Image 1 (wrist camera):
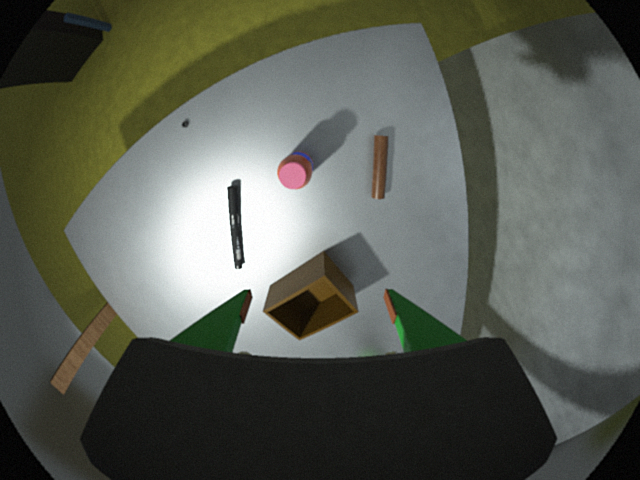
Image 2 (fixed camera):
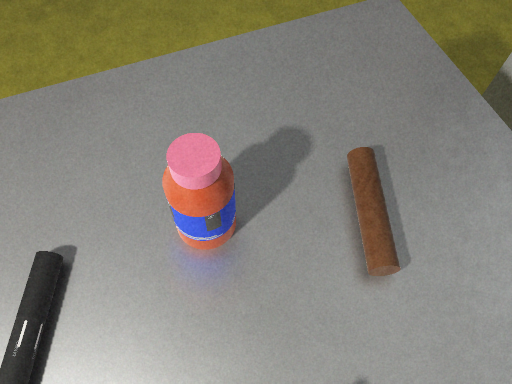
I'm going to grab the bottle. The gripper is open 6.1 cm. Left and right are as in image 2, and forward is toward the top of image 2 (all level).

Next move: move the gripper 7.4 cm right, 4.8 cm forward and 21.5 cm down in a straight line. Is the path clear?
Yes
